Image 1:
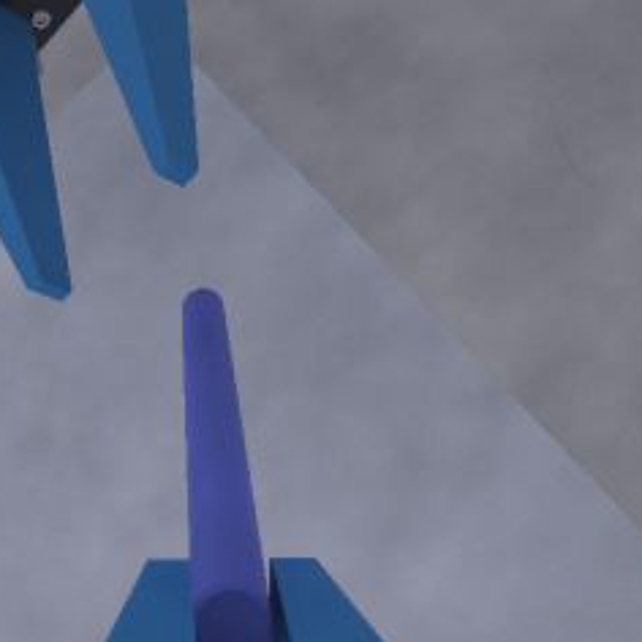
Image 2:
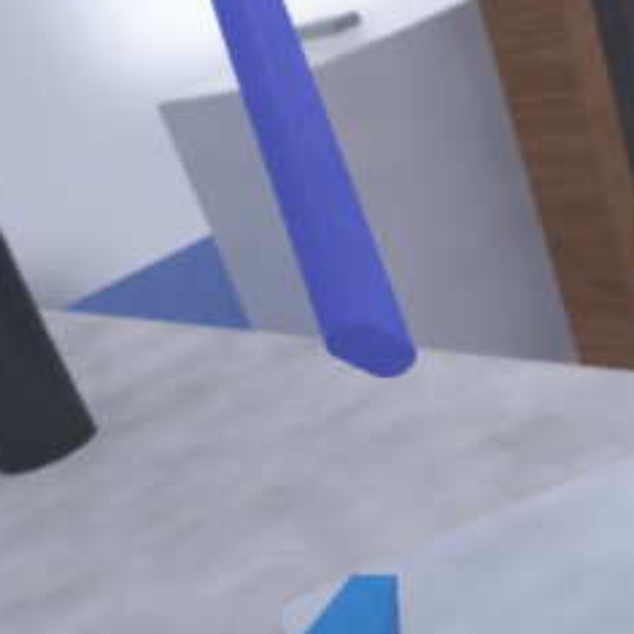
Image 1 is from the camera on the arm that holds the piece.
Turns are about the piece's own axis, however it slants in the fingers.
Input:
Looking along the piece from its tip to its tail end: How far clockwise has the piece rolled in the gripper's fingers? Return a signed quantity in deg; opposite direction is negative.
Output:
8

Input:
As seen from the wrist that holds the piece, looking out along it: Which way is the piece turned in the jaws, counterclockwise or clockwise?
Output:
counterclockwise

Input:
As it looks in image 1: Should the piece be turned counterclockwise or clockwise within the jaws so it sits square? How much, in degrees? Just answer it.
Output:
8 deg clockwise

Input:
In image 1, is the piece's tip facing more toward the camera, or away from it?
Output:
away
